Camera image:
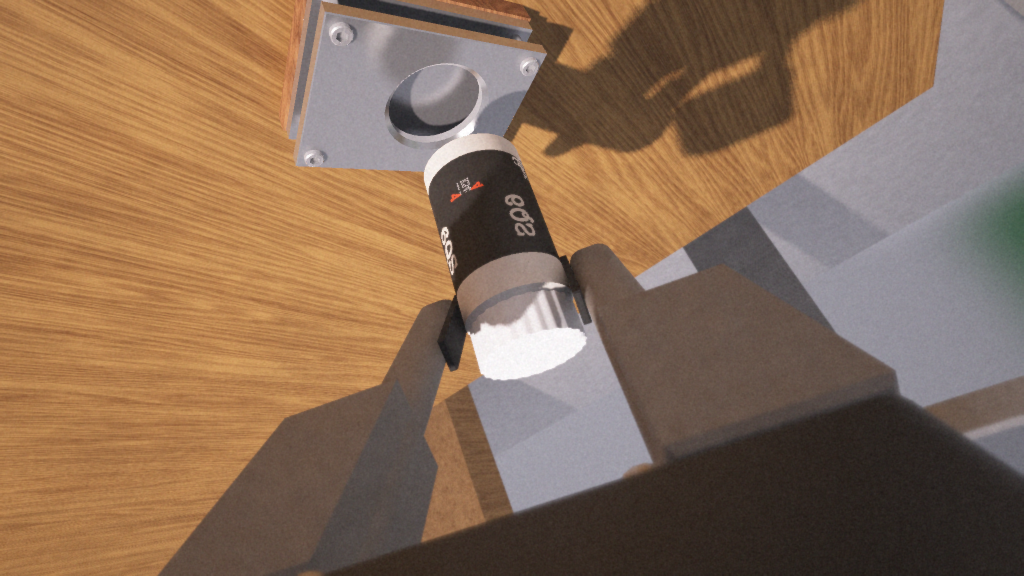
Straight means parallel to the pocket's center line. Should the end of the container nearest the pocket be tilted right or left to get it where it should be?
left

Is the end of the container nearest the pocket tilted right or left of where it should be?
right

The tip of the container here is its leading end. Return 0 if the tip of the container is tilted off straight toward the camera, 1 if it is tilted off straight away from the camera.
1

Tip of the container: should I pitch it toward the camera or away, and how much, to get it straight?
Toward, 2°

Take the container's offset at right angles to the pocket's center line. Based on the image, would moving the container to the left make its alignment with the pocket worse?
No

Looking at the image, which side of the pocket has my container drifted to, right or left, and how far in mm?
Right, 2.6 mm
